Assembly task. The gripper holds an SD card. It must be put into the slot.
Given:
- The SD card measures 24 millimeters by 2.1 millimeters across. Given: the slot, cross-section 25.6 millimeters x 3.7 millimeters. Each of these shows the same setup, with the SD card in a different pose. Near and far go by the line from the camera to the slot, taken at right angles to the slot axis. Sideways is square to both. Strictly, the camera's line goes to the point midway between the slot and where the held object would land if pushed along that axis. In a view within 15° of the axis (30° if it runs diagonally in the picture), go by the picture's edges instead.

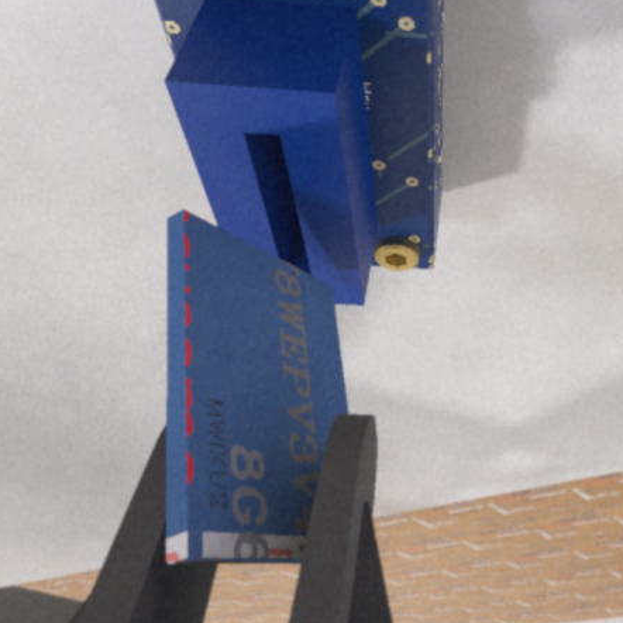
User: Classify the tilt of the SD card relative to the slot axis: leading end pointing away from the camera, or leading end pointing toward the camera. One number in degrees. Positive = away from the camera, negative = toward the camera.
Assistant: -1

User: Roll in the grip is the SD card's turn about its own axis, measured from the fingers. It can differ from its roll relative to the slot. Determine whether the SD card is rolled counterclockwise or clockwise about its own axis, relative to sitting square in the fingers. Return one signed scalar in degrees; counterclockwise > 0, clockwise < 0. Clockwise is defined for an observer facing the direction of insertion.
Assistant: +29

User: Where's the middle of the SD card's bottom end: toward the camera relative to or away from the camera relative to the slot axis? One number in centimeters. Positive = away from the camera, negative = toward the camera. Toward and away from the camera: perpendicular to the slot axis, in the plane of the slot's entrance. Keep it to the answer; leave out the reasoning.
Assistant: +0.2

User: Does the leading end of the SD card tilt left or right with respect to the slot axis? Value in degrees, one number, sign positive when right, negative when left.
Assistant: -17

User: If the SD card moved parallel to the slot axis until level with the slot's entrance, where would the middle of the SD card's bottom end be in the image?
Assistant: (269, 219)

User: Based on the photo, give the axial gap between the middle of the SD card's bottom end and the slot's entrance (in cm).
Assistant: 0.5

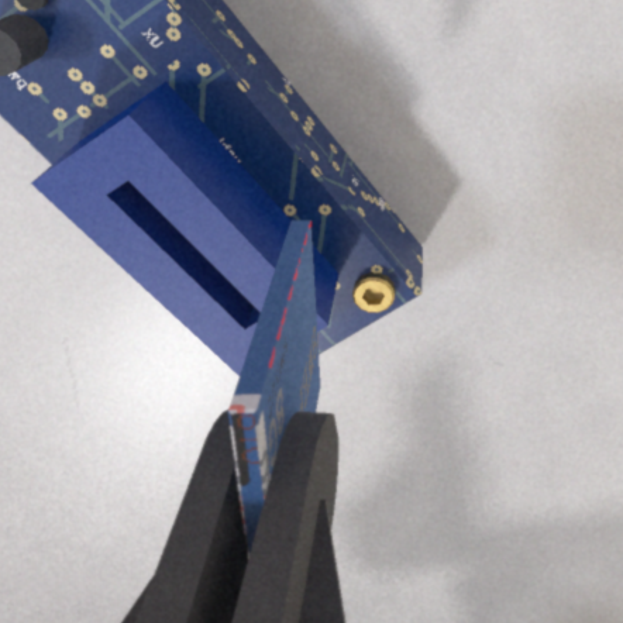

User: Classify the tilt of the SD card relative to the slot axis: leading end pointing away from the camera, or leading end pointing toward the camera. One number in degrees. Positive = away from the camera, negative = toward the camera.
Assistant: +1

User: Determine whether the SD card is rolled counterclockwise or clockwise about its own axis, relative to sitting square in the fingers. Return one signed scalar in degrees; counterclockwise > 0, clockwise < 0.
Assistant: +1

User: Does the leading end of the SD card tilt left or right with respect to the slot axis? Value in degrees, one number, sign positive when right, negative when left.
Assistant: -1

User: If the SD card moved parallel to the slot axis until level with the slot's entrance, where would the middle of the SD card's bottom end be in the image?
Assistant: (319, 260)

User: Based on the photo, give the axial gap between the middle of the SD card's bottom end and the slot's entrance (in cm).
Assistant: 1.1

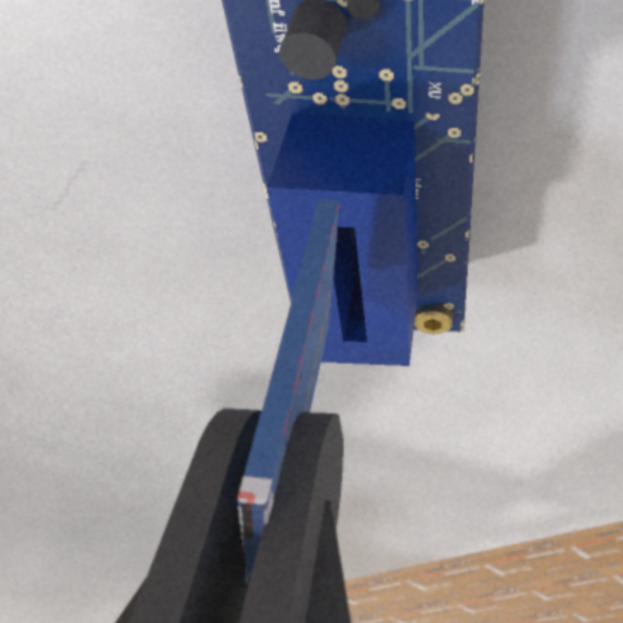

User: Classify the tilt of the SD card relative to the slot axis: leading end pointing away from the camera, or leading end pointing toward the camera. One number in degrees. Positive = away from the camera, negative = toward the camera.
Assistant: 0

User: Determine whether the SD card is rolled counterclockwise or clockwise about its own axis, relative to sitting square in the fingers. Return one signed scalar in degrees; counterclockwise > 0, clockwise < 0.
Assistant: -8

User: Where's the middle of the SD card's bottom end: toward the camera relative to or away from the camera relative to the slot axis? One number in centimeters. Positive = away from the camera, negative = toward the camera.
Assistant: -1.3

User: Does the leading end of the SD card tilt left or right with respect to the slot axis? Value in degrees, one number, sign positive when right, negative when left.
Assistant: 0

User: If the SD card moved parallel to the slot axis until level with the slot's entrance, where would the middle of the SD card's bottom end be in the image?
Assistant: (334, 223)

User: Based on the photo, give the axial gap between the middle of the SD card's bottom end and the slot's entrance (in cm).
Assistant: 0.7
